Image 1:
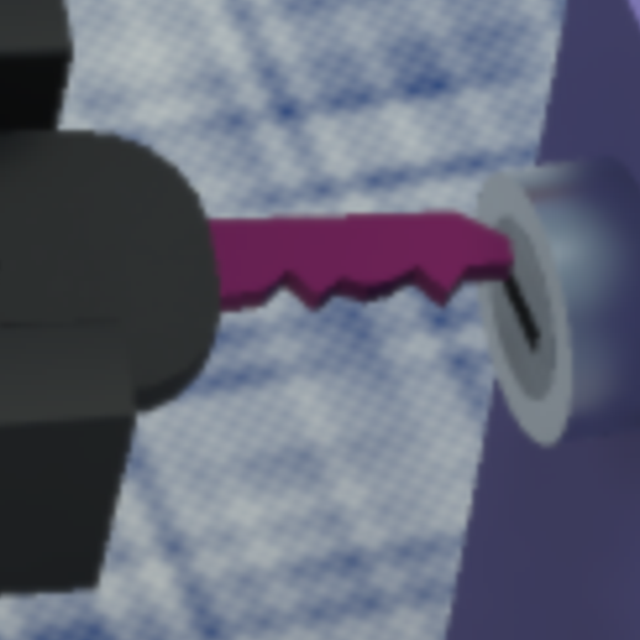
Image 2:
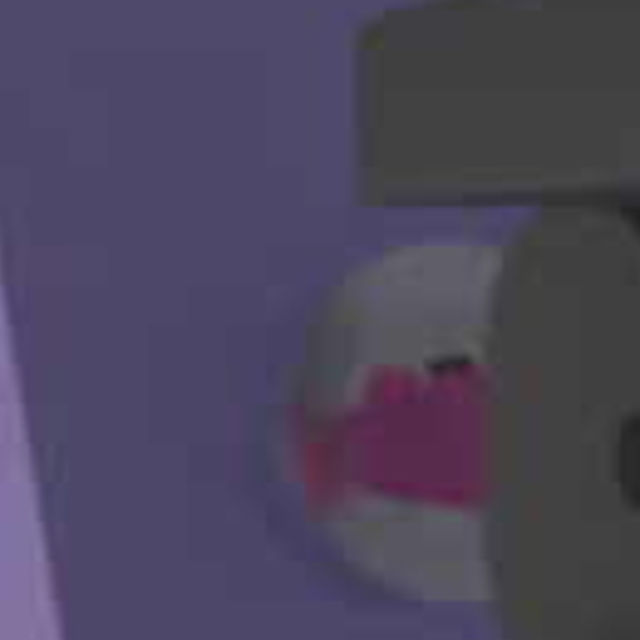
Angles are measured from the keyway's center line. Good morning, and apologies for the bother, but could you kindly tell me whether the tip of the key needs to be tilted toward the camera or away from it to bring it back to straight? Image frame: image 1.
Away
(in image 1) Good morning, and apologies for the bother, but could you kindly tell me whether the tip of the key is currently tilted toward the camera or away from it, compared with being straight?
Toward
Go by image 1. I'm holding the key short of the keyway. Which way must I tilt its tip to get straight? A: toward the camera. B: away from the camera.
B
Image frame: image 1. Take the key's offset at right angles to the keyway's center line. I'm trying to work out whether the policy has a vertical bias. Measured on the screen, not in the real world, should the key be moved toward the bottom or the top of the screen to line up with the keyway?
Bottom
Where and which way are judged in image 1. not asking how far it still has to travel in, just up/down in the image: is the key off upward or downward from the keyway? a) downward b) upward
b
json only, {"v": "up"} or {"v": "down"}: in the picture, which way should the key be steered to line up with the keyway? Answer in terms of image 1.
{"v": "down"}
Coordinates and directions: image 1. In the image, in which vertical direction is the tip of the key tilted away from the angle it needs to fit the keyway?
Down
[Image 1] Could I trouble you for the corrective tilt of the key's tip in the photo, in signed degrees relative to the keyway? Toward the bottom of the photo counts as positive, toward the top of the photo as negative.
-7°
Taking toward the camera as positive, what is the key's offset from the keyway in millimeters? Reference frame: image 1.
5 mm
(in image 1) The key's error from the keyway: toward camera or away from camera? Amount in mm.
Toward camera, 5 mm.
